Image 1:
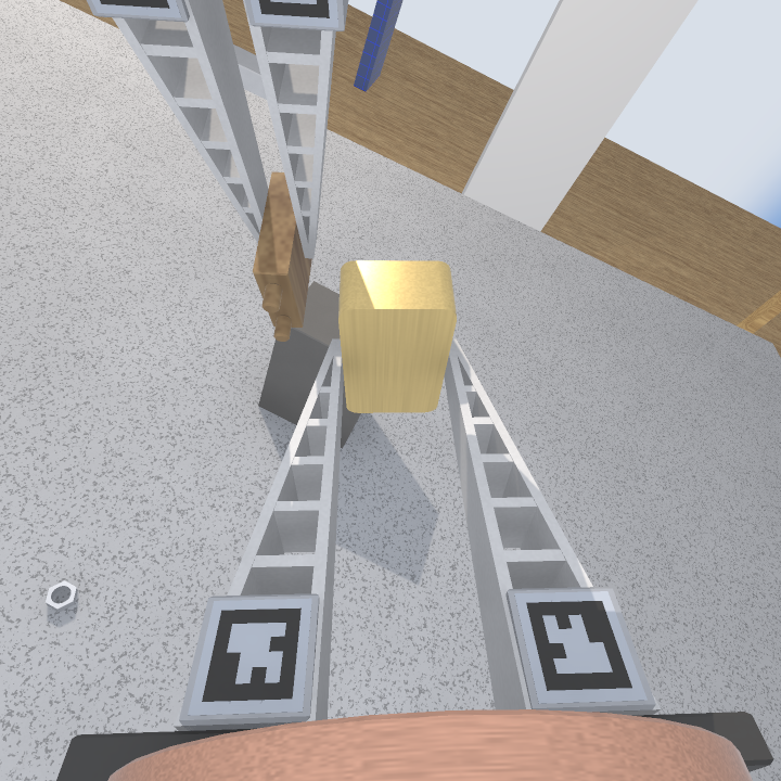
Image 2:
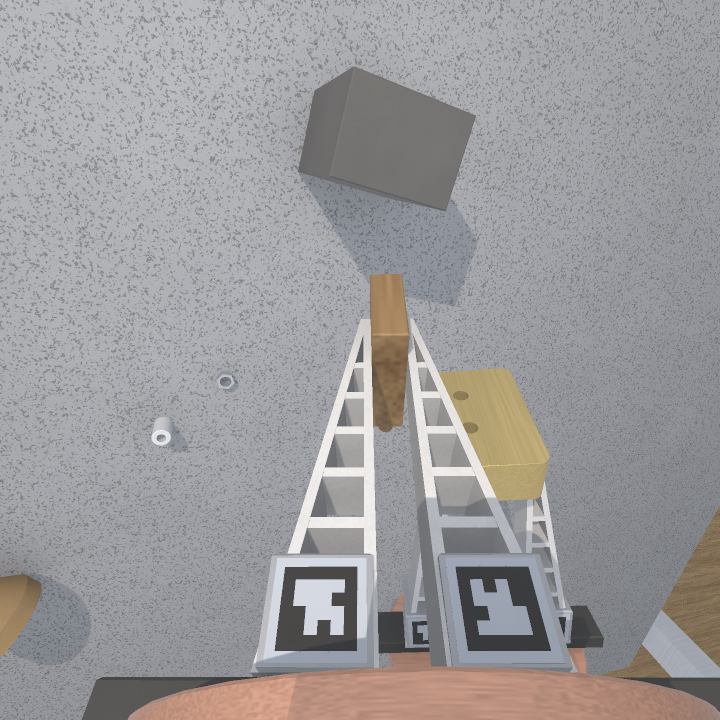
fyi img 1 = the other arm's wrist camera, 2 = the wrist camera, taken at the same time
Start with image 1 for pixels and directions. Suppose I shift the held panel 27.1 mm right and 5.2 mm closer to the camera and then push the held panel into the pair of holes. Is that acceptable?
No. Swing the held panel's back end 3° left and 9° farther from the camera, pivoting on its tip. Then make that move, and push it straight in.

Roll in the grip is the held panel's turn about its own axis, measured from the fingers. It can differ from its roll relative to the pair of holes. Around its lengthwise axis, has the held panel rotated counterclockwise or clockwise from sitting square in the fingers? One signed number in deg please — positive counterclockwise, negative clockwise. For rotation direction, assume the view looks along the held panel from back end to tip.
0

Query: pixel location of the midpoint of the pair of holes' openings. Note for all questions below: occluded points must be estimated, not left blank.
(369, 325)

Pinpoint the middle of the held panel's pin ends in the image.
(276, 325)

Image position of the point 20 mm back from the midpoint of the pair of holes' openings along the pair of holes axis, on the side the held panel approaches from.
(369, 276)

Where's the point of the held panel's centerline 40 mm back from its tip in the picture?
(293, 219)

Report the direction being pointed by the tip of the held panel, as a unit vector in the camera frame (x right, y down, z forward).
[-0.05, 0.92, -0.39]

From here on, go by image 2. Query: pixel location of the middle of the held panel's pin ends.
(384, 408)

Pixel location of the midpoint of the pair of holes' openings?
(465, 410)

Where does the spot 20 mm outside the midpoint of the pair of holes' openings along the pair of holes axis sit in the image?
(467, 362)

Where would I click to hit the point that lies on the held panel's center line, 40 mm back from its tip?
(387, 316)

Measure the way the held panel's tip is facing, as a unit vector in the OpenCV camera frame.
[0.01, 0.74, 0.68]

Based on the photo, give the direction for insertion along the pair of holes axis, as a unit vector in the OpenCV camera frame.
[0.09, 0.83, 0.55]

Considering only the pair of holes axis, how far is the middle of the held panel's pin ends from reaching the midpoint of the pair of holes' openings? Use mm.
1.8 mm

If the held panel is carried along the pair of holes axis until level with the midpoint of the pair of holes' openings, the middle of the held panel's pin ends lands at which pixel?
(384, 412)

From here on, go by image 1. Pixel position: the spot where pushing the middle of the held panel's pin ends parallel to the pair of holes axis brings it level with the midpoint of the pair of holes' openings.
(275, 329)

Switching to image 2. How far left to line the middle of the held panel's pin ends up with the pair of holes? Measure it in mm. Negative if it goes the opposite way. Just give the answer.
-27.6

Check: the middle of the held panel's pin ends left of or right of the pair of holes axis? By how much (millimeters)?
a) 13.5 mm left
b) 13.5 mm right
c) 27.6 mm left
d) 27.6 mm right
c
